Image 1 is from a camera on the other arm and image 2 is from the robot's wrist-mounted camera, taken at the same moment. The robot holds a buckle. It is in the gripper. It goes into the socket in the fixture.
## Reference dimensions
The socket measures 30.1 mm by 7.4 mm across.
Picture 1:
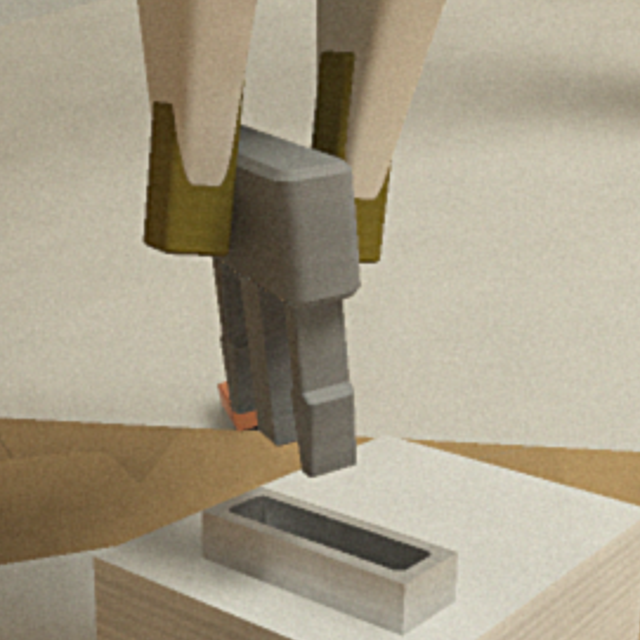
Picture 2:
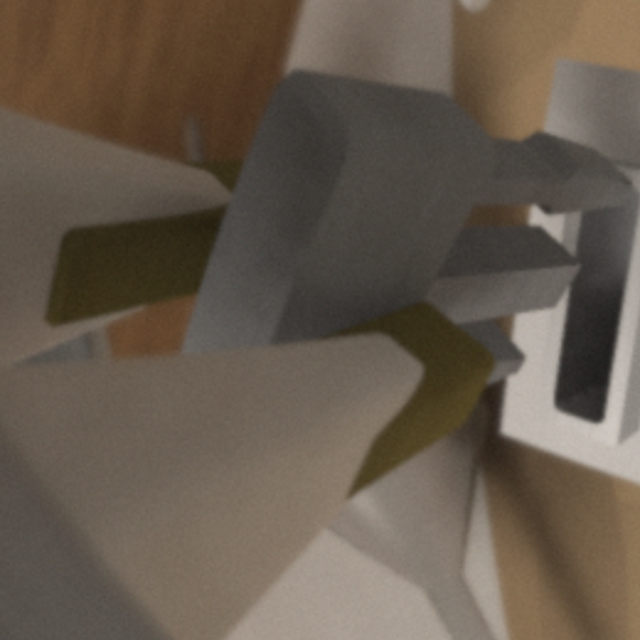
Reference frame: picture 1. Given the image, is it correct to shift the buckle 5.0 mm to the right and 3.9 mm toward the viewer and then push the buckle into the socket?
No. Tilt the buckle's rear end 6.0° to the right and 5.3° away from the viewer, pivoting on its leading end. Twist it 24.5° anticlockwise, as seen from its rear end. Then make that move, and guide it straight in.
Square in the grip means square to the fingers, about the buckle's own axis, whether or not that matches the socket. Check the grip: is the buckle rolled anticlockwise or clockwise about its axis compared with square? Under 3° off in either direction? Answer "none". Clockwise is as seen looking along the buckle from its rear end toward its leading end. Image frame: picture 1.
none
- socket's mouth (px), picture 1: [326, 530]
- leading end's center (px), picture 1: [290, 434]
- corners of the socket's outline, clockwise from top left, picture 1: [224, 510], [261, 494], [435, 553], [401, 573]
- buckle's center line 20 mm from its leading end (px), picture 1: [275, 292]
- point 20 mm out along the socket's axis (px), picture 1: [329, 388]
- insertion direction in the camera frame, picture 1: [-0.05, 0.96, 0.28]
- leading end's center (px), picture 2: [550, 266]
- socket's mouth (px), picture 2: [594, 304]
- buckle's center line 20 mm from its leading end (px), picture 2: [414, 278]
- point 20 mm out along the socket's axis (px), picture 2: [505, 336]
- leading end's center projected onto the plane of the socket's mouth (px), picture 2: [601, 254]
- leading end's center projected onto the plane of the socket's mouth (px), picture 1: [289, 518]
